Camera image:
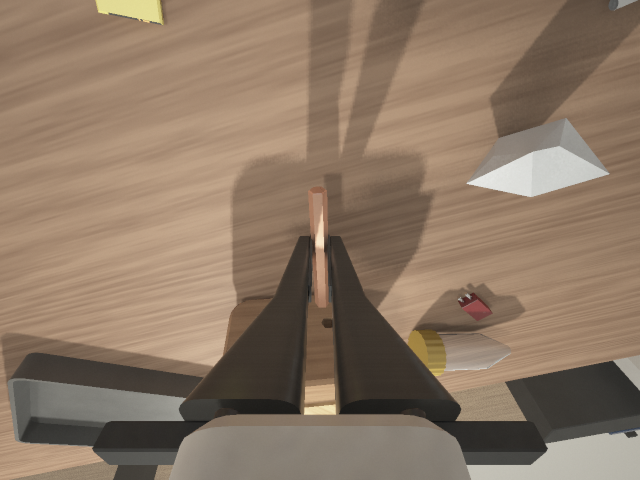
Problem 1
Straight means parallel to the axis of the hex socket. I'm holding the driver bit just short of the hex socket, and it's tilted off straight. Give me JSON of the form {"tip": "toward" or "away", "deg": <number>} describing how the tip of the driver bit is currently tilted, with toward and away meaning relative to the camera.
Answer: {"tip": "toward", "deg": 4}
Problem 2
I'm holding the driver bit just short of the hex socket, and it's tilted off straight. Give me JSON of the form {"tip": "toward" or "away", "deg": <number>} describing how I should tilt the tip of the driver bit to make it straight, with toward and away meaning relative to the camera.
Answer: {"tip": "away", "deg": 4}
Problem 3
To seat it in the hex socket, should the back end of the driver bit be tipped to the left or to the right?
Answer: right
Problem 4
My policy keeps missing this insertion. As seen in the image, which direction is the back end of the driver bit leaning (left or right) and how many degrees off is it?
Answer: Left, 2 degrees
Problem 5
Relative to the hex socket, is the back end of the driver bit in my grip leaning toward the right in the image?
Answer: No
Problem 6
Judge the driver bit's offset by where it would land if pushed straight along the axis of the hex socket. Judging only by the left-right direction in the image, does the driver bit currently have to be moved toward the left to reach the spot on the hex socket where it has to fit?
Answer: No
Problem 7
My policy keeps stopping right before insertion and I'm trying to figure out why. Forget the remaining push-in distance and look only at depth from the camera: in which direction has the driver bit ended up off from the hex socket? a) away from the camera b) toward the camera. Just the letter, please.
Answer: a
